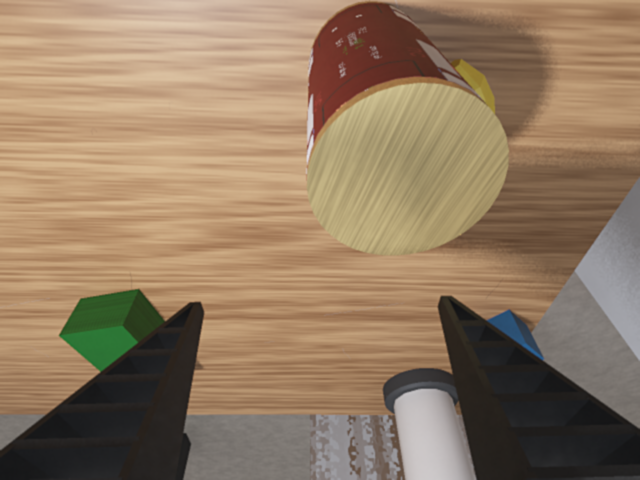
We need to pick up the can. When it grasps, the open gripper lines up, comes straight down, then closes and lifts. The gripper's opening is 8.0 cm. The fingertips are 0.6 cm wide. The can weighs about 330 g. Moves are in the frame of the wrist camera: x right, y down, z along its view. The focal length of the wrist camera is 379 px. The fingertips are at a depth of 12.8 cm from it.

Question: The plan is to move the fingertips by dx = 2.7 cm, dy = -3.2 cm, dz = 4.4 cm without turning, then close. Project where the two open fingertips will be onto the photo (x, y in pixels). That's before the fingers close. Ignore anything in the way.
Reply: (292, 218) and (467, 214)

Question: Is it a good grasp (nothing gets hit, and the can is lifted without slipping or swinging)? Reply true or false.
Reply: false

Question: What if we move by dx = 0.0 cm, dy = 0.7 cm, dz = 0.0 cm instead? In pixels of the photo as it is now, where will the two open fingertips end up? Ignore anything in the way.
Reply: (202, 326) and (438, 320)

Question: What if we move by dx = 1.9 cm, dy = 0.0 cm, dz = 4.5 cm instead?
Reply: (275, 289) and (450, 285)

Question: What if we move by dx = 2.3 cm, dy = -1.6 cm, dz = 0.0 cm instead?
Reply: (269, 259) and (505, 254)

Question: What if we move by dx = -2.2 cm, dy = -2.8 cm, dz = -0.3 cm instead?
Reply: (134, 222) and (375, 217)
